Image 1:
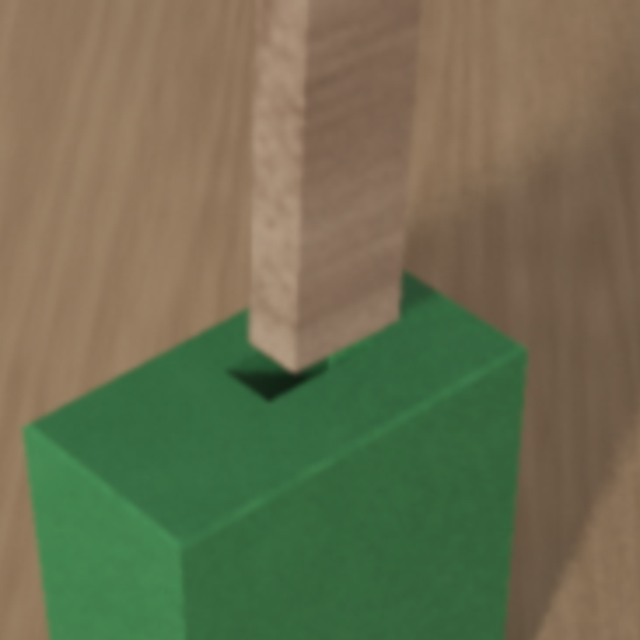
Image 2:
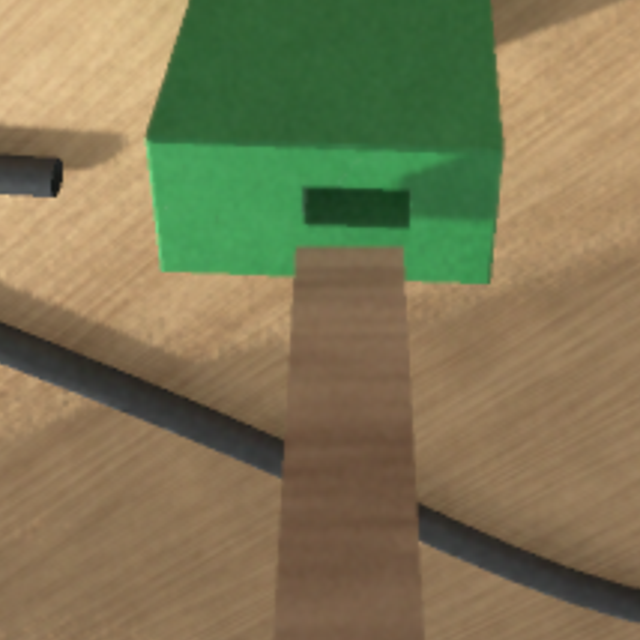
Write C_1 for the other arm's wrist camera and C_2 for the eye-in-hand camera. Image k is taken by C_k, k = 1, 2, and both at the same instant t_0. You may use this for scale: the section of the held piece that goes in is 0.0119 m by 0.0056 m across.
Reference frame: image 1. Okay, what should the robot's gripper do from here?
Tilt the held piece's rear end 2.3° to the left and 2.2° toward the viewer, pivoting on its tip. Shift the held piece 2 mm to the left and 3 mm away from the viewer. Then slide it straight in.
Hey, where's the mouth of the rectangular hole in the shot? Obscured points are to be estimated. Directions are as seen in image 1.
(299, 357)
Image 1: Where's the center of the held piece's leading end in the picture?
(324, 330)
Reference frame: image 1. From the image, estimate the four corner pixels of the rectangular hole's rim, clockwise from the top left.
(223, 370), (329, 313), (374, 344), (269, 403)
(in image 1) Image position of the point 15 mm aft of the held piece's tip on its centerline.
(332, 171)
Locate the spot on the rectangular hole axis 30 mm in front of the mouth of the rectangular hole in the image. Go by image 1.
(296, 39)
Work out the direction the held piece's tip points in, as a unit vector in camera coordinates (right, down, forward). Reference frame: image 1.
[-0.04, 0.68, 0.73]
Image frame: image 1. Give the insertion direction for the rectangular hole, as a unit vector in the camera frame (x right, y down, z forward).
[0.00, 0.65, 0.76]
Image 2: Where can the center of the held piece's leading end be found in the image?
(349, 264)
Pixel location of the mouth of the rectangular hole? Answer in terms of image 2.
(356, 207)
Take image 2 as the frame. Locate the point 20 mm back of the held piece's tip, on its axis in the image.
(349, 421)
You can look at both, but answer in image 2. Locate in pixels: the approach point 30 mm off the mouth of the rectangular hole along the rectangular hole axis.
(339, 442)
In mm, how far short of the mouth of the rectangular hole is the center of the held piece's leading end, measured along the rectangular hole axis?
5 mm
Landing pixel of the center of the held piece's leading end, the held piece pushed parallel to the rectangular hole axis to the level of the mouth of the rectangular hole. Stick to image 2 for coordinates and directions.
(352, 231)
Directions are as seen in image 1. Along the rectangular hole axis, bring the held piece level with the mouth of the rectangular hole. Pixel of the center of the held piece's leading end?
(324, 379)
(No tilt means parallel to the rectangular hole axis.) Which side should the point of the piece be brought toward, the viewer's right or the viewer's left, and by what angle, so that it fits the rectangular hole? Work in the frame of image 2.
The viewer's right, 3.2°
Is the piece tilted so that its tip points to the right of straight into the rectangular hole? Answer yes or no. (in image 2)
no
